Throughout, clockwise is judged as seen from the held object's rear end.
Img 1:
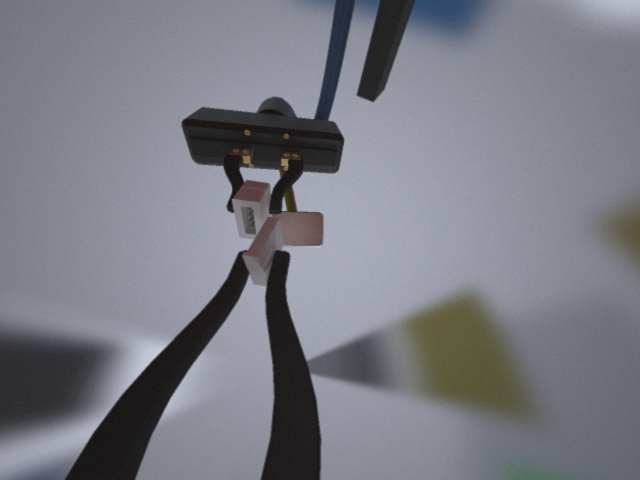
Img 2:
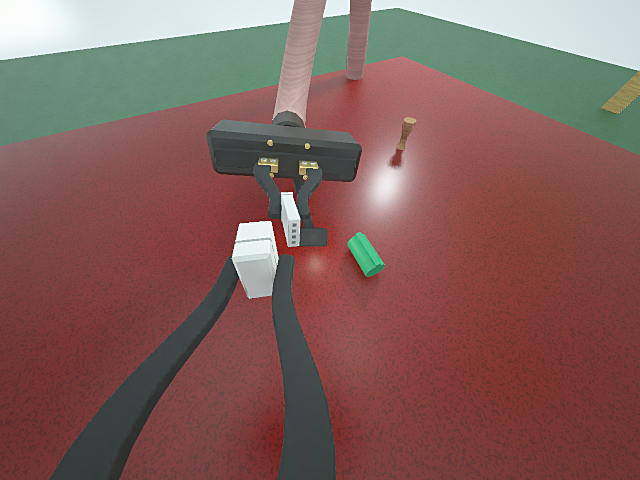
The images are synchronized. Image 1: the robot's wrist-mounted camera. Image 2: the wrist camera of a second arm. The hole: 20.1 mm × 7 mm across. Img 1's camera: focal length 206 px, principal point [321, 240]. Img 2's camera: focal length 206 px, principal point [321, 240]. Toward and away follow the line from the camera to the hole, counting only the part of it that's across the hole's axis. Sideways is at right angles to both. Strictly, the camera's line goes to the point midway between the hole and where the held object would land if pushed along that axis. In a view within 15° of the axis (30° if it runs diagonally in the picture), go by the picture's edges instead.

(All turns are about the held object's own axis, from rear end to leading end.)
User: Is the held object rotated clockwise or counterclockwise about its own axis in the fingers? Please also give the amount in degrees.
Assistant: 0.0°

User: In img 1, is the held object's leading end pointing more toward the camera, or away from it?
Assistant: away
